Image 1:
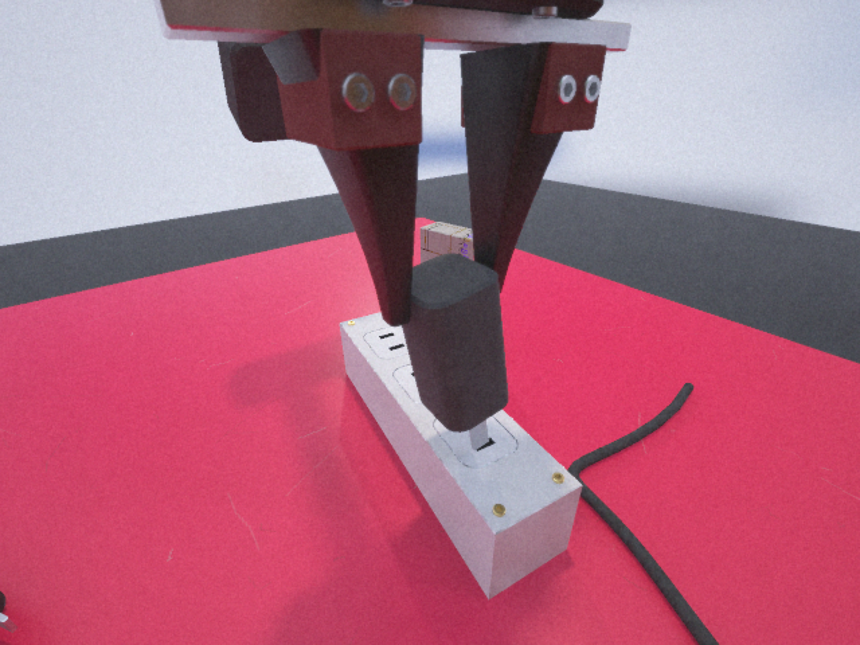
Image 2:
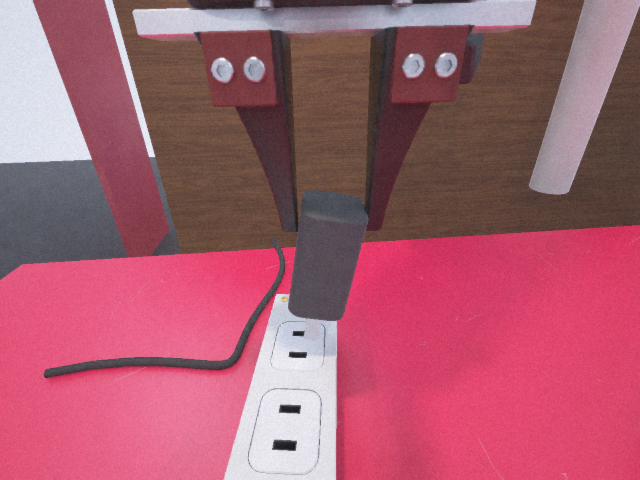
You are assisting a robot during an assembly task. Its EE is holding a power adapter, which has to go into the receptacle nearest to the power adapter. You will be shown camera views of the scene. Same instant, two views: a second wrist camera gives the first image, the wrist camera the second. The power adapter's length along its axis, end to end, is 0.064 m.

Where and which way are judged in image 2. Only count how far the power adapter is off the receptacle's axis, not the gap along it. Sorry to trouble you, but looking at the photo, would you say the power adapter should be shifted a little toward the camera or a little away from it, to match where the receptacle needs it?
toward
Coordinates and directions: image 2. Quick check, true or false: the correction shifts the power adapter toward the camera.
True
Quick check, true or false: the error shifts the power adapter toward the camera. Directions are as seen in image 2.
False
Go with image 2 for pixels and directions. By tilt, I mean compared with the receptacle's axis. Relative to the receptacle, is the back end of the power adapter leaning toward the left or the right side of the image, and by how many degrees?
Toward the right side, 10 degrees
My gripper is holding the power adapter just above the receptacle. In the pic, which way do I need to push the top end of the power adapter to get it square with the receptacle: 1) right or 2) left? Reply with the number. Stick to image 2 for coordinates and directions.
2
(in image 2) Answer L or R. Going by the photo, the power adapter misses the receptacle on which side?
R
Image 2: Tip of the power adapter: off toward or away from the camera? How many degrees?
Away, 2°
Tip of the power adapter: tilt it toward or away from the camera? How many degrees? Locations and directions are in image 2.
Toward, 2°
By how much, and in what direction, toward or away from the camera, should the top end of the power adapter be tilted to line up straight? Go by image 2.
2° away from the camera
